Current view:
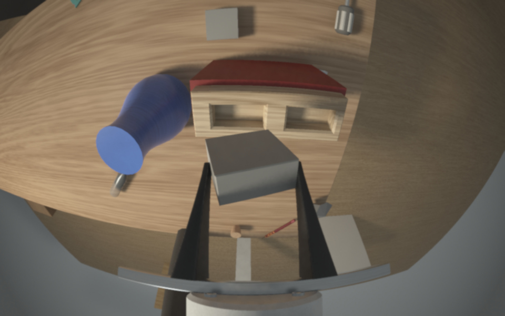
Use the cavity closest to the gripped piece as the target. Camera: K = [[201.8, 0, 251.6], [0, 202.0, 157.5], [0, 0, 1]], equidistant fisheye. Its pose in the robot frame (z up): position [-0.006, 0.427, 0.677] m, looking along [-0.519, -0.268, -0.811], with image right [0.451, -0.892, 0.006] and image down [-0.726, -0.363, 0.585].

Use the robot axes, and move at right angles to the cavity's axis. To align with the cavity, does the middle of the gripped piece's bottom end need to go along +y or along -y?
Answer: +y

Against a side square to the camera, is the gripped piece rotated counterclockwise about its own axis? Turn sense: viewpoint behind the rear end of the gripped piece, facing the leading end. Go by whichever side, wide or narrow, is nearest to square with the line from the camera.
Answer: no

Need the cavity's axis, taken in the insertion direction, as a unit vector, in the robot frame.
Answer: [0.00, 0.00, -1.00]

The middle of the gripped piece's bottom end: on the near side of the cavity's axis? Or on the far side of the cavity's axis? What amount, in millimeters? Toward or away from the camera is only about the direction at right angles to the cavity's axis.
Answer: 2 mm to the far side

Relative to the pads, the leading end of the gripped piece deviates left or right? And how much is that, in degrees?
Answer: 17 degrees left

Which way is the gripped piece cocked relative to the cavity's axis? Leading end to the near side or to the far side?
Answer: far side

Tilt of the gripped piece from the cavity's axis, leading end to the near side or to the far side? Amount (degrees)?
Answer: 9 degrees to the far side

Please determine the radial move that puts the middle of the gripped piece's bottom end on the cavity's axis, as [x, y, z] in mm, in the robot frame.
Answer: [0.8, 2.9, 0.0]

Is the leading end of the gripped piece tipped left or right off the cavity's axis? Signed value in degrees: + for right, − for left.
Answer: -16

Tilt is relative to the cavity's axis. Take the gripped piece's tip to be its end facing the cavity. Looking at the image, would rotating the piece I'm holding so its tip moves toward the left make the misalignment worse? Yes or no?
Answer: Yes

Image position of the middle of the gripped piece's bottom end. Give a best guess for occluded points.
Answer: (238, 146)

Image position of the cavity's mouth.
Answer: (238, 117)

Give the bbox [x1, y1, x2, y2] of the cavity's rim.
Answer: [211, 105, 265, 128]

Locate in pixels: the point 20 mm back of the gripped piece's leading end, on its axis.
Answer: (246, 160)

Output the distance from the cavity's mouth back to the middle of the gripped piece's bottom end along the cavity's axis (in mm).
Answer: 42

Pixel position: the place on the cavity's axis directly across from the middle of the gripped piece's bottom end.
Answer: (234, 143)

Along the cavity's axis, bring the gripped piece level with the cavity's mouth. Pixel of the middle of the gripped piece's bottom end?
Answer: (240, 119)
